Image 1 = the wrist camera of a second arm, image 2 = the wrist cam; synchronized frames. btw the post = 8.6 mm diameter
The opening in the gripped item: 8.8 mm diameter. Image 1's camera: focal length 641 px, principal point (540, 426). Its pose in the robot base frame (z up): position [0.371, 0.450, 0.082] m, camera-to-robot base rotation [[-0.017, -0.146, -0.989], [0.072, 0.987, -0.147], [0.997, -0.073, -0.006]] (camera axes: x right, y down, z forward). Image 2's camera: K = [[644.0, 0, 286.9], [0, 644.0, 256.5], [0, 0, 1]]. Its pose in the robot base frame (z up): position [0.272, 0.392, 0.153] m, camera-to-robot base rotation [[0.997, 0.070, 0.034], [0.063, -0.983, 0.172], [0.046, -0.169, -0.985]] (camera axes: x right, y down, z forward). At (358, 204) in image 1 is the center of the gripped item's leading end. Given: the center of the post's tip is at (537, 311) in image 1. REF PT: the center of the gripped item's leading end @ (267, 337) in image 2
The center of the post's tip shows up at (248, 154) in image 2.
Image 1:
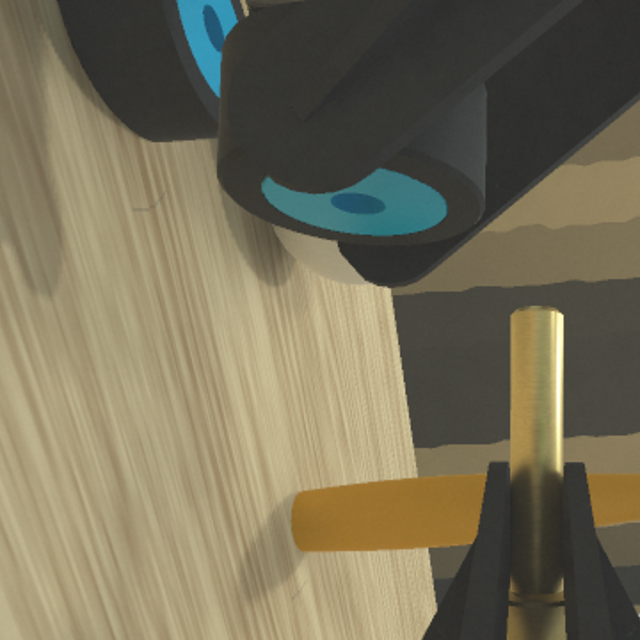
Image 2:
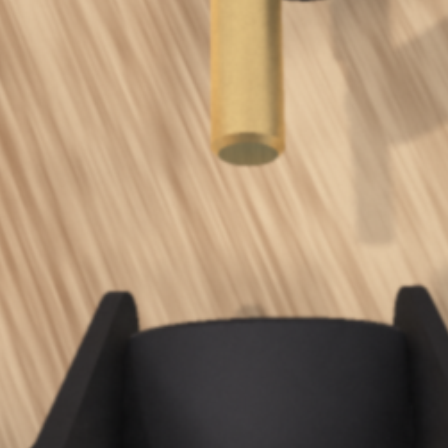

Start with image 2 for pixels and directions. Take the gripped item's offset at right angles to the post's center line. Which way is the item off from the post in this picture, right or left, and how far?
Right, 2 mm
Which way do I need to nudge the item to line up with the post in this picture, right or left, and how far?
Left, 2 mm
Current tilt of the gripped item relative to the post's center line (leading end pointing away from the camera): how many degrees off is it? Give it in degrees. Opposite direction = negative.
0.4
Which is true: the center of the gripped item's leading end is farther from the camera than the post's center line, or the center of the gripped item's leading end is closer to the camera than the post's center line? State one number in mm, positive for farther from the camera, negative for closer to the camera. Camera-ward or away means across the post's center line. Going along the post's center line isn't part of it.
29
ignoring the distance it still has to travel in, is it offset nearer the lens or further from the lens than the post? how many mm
further from the lens, 29 mm
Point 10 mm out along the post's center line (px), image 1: (537, 251)
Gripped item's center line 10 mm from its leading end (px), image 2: (268, 405)
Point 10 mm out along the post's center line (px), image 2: (249, 239)
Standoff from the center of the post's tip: 17 mm
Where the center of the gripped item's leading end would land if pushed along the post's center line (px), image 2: (265, 228)
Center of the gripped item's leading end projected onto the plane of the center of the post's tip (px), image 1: (356, 308)
